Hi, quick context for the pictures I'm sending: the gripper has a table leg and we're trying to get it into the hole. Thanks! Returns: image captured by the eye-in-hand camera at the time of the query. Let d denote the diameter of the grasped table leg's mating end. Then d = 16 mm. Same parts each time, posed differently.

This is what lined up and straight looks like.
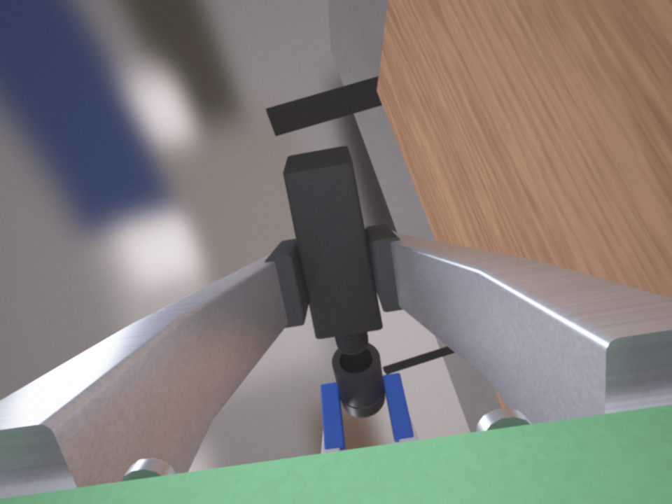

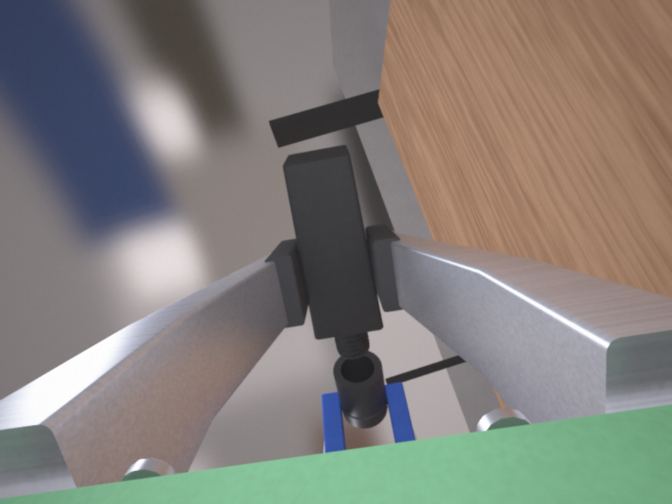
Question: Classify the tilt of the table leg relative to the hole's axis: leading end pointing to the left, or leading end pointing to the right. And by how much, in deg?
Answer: 0°
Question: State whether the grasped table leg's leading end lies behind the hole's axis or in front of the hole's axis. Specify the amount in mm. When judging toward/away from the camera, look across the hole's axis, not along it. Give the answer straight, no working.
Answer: 0 mm
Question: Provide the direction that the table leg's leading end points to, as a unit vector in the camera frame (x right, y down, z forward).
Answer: [0.17, 0.88, 0.44]
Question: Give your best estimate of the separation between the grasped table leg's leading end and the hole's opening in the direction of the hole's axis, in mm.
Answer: 14

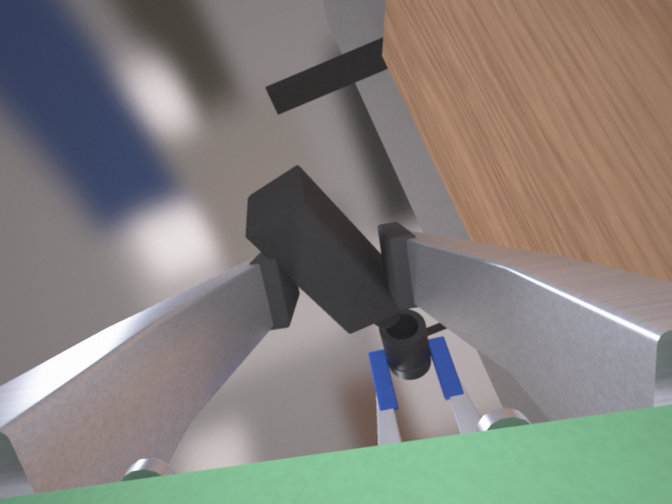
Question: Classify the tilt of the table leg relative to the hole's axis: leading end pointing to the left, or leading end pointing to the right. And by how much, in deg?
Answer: 17° right
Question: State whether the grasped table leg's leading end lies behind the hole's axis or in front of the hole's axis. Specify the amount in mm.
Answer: 0 mm
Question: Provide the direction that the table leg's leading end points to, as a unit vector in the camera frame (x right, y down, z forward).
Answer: [0.51, 0.54, 0.67]
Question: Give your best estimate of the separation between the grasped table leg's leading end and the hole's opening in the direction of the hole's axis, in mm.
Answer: 11

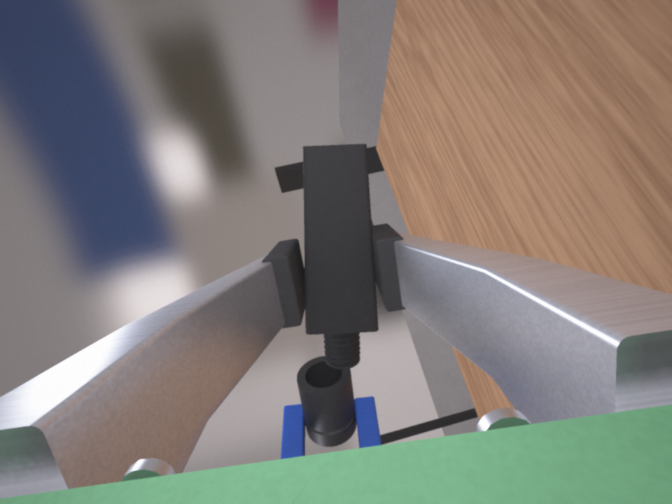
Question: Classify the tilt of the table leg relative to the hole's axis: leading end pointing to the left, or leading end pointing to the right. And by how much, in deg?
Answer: 5° left
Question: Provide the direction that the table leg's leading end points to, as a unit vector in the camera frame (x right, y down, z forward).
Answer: [0.04, 0.97, 0.24]
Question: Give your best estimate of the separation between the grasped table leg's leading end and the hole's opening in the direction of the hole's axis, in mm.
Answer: 6

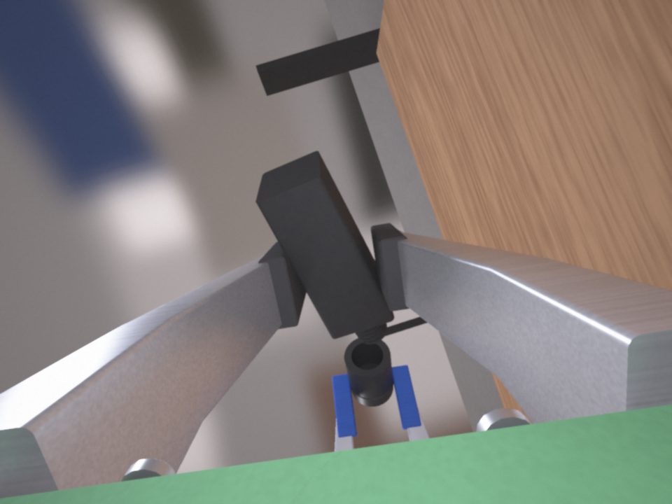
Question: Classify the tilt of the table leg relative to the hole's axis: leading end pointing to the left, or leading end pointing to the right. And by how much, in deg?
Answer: 13° right
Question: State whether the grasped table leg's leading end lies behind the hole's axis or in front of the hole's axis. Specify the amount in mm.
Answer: 1 mm behind
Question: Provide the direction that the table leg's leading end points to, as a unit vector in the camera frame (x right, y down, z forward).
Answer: [0.37, 0.72, 0.59]
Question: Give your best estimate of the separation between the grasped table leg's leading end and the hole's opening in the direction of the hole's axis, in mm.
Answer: 18

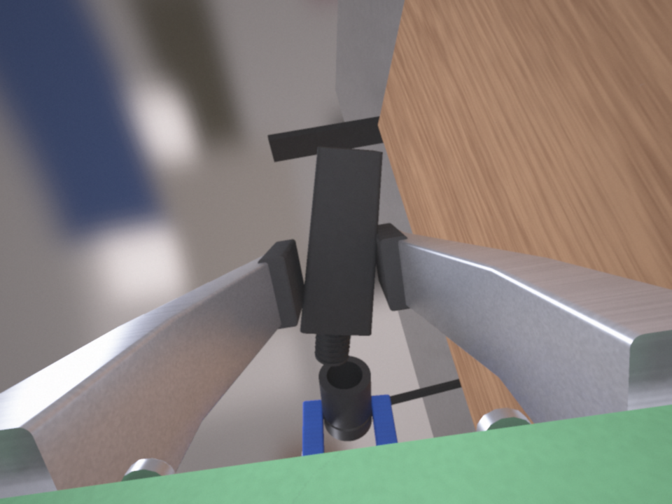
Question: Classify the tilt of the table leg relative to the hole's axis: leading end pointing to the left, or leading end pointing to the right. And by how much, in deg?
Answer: 8° left
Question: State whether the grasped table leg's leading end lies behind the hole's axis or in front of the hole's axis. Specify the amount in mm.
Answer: 1 mm behind
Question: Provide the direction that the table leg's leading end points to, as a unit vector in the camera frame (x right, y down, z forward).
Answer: [-0.07, 0.94, 0.32]
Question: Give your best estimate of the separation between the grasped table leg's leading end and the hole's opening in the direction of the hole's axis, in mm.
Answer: 11

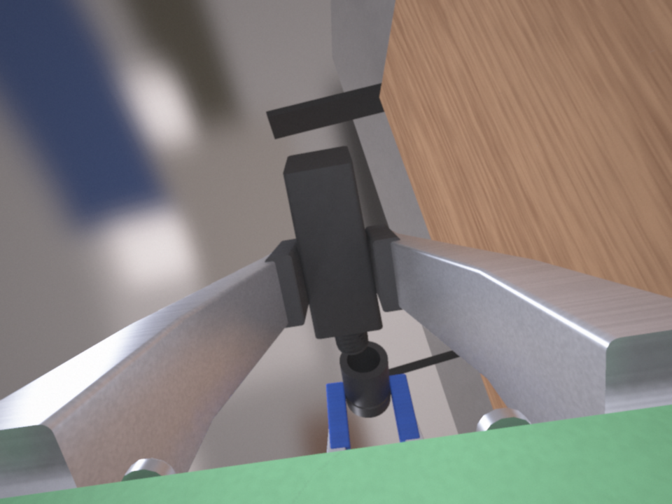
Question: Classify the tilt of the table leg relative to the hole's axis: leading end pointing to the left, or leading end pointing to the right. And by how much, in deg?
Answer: 2° right
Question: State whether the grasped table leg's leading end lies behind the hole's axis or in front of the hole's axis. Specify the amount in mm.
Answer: 0 mm
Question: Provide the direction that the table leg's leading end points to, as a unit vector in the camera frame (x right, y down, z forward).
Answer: [0.16, 0.84, 0.52]
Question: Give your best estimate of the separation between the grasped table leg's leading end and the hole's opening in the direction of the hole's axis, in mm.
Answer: 12

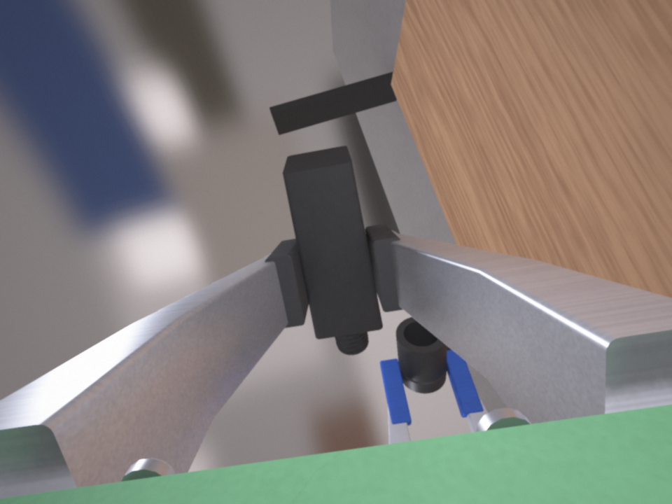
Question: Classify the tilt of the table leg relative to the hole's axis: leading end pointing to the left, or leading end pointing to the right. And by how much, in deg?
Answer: 0°
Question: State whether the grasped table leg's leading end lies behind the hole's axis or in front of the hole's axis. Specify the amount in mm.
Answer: 6 mm in front
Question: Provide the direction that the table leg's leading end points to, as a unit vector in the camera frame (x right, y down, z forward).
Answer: [0.16, 0.84, 0.52]
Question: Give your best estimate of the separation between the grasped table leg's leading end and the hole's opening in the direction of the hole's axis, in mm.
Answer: 4
